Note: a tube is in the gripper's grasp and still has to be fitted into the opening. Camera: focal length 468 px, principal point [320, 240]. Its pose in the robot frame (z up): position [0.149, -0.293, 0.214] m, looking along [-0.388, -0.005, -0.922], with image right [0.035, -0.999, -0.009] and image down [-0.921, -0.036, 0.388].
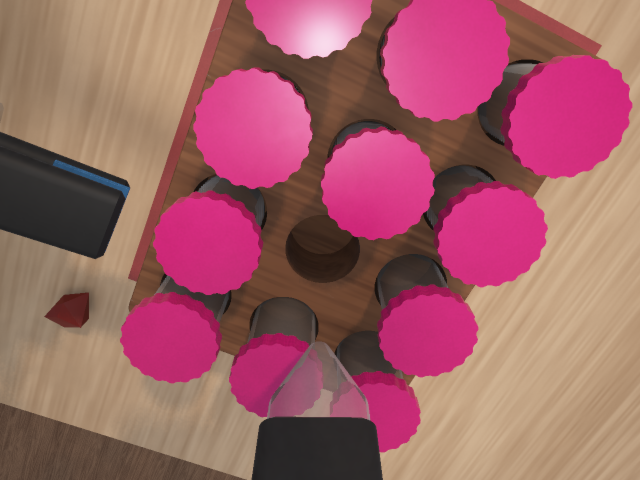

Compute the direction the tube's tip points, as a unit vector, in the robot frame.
[0.10, 0.01, -1.00]
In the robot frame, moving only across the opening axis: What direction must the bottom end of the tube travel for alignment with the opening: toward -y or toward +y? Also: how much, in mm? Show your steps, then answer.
Move to the right ≈ 0.7 mm, along [0.02, -1.00, 0.00]
Move further from the camera ≈ -12.5 mm, along [-1.00, -0.02, 0.00]
y: 0.7 × -1.0 + -12.5 × -0.02 = -0.4 mm
=> -y, 0.4 mm
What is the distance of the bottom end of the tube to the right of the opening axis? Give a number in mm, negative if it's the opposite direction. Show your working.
Tip at [319, 349], opening at [322, 249]
Gap along the axis ≈ 46.5 mm
Pushed straight in, it lands at [320, 278]
Its miss has a component of 1.8 px to the left
Scale that way ≈ 2.57 px/mm
Offset = 1.8 / 2.57 = 0.7 mm
=> -0.7
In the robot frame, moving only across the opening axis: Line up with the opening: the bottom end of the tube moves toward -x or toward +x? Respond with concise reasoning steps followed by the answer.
Move to the right ≈ 0.7 mm, along [0.02, -1.00, 0.00]
Move further from the camera ≈ -12.5 mm, along [-1.00, -0.02, 0.00]
x: 0.7 × 0.02 + -12.5 × -1.0 = 12.5 mm
=> +x
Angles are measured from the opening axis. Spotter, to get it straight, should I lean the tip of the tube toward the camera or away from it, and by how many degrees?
Away from the camera, 6°
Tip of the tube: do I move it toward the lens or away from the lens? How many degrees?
Away from the lens, 6°
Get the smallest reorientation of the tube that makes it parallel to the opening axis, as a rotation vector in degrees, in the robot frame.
[-1, 6, 0]
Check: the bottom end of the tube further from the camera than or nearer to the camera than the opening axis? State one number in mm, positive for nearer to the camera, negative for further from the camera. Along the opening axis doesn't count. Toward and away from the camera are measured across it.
-12.5
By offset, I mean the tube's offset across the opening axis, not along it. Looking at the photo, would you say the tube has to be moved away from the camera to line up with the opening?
No
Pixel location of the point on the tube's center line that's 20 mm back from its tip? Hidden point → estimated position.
[318, 401]
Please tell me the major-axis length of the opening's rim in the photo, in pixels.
75 px
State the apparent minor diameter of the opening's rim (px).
68 px
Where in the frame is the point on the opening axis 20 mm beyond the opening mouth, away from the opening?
[322, 273]
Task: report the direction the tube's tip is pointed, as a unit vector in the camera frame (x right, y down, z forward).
[0.00, -0.48, 0.88]
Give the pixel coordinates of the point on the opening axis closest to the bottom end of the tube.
[321, 314]
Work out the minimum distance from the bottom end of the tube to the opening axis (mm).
12.5 mm
